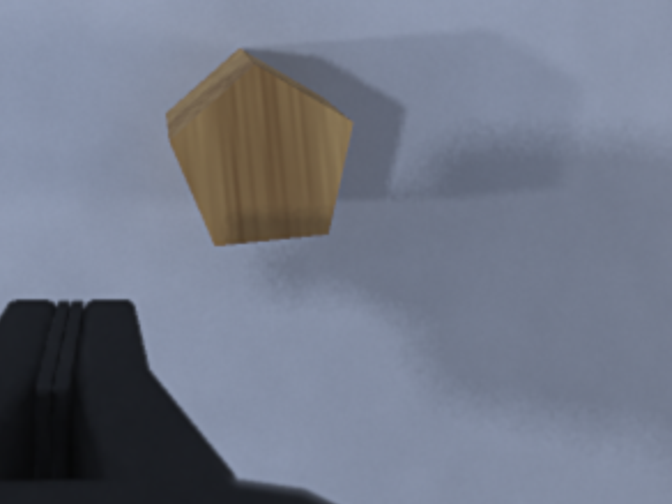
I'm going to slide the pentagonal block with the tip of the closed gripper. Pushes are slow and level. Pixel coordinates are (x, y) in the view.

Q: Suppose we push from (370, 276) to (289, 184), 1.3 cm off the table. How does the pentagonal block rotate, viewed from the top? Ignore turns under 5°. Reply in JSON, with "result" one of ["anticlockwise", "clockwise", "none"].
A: {"result": "none"}
